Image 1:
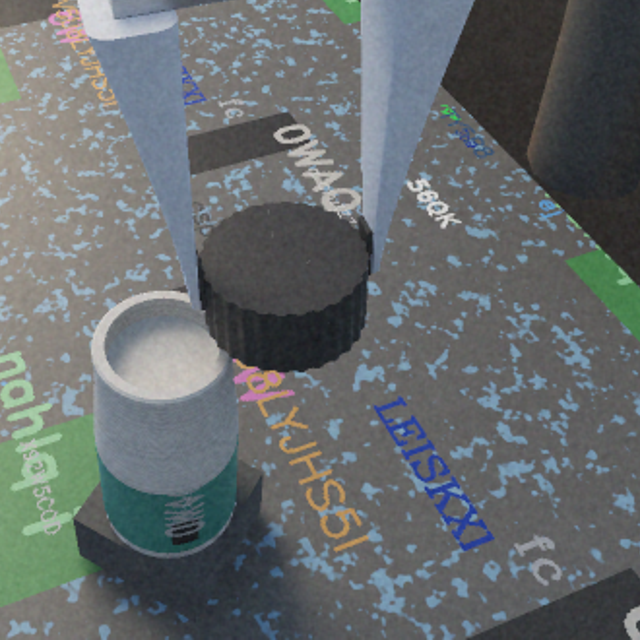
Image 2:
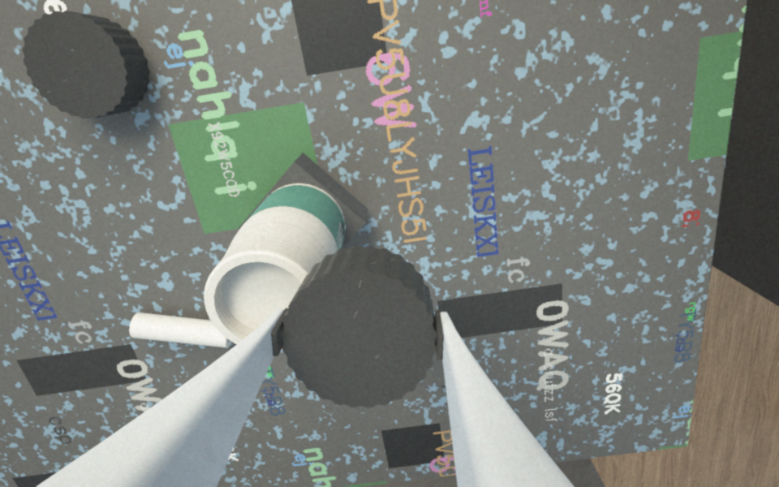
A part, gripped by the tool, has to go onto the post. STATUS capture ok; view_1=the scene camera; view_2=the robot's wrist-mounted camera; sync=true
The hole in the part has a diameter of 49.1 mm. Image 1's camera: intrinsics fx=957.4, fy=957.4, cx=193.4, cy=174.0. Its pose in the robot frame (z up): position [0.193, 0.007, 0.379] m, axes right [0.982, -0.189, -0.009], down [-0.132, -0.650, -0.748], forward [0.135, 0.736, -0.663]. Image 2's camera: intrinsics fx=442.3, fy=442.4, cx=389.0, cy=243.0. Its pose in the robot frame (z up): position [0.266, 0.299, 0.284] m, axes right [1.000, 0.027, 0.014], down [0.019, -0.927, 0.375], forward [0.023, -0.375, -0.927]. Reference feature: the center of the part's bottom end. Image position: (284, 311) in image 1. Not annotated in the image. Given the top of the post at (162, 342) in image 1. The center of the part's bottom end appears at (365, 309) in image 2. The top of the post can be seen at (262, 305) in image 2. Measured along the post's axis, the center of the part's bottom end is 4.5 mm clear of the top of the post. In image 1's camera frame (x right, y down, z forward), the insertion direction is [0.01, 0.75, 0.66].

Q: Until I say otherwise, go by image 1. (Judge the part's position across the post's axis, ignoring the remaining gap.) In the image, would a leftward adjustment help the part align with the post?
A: Yes
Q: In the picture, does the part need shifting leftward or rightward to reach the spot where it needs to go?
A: It needs shifting leftward.
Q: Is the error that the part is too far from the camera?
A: Yes
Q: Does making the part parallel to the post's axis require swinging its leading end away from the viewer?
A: yes
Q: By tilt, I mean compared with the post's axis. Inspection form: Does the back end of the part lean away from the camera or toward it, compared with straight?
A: The back end leans 3.8° away from the camera.
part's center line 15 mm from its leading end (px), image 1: (284, 278)
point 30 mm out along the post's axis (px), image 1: (159, 281)
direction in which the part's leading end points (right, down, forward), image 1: [0.08, 0.79, 0.61]
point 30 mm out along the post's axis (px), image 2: (240, 348)
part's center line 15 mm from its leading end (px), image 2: (361, 327)
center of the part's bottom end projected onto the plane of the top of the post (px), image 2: (365, 303)
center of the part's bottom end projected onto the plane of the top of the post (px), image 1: (284, 319)
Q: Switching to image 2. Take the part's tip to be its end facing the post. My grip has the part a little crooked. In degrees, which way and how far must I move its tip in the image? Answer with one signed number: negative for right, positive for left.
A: 4.2°
